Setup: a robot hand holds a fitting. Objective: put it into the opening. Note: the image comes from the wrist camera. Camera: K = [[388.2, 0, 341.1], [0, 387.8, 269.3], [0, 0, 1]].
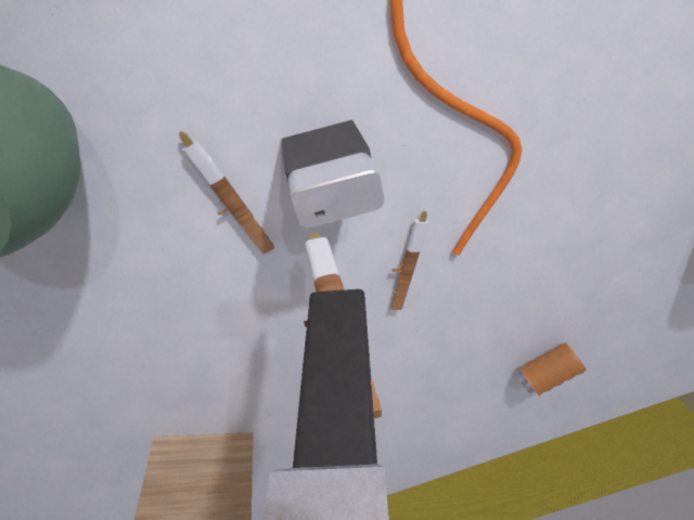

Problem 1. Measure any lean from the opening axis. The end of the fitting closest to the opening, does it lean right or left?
It leans left.

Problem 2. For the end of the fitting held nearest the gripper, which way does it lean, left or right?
right

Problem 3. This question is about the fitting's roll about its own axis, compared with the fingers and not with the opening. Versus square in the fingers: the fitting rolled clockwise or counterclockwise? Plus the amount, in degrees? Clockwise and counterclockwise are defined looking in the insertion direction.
Hard to tell from this view: probably between 9° clockwise and 24° counterclockwise. A closer look or another angle would help.

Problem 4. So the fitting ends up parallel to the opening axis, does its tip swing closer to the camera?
no

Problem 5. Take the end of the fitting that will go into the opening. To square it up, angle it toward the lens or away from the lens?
Away from the lens

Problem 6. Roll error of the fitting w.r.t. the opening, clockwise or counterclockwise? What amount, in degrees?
Hard to tell from this view: somewhere between 18° clockwise and 14° counterclockwise. A closer look or another angle would help.

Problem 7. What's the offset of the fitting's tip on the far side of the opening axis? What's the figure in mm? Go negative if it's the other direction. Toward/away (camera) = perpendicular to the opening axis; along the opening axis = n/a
4.6

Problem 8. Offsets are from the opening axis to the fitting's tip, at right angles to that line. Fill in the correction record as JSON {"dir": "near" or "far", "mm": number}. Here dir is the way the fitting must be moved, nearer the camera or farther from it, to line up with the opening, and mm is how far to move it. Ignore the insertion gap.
{"dir": "near", "mm": 4.6}
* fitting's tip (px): (313, 233)
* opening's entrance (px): (319, 213)
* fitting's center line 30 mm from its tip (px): (326, 276)
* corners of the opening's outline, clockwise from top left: (314, 212), (324, 209), (325, 215), (315, 217)
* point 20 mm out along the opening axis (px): (325, 236)
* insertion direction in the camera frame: [-0.16, -0.60, 0.78]
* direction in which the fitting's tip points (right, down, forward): [-0.22, -0.65, 0.72]
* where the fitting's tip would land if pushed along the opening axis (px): (311, 223)
